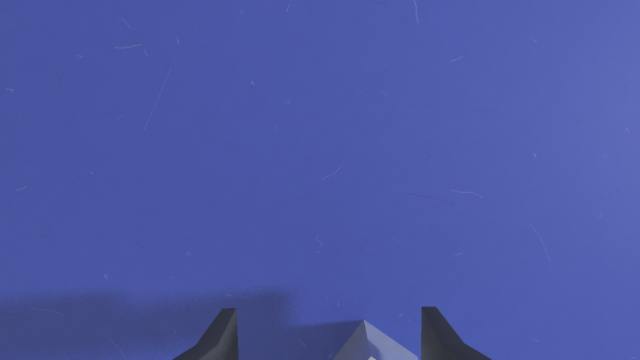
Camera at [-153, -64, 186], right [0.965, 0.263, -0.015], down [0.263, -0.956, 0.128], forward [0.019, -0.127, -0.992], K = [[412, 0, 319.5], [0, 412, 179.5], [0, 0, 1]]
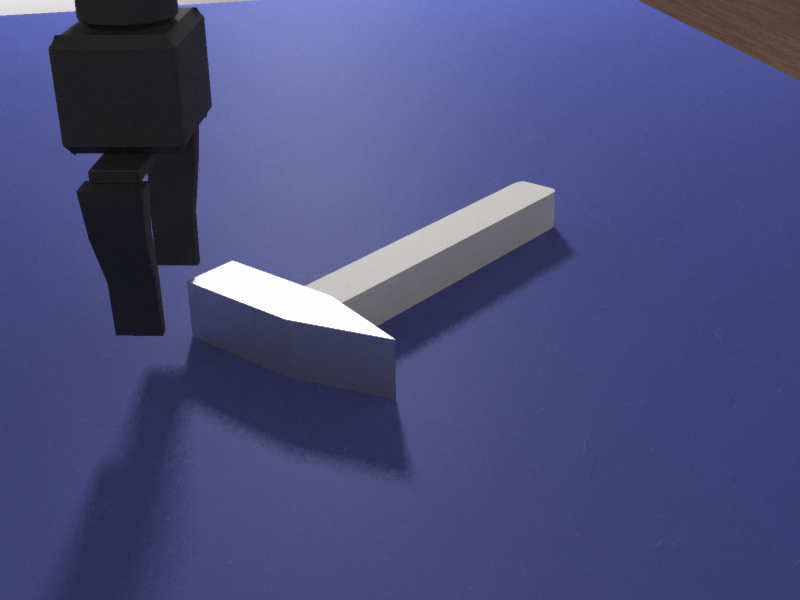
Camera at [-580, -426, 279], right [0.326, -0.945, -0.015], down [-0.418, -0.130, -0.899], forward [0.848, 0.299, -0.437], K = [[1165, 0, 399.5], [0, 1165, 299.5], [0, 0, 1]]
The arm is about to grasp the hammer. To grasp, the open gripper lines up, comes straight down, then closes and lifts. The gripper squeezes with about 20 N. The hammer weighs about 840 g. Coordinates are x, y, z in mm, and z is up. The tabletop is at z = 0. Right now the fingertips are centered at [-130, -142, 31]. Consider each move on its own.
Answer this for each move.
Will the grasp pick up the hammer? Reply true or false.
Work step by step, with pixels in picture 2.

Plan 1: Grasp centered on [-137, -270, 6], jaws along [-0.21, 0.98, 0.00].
Open fingertips: [323, 381] and [479, 389]
Their height above the table: 6 mm
Way in: a finger hits the hammer at [325, 324].
Answer: false

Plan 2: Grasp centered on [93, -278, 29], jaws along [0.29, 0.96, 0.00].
Open fingertips: [483, 167] and [586, 189]
Their height above the table: 29 mm
Way in: clear.
Between the pads: nothing. They close 6 mm short of it.
Answer: false
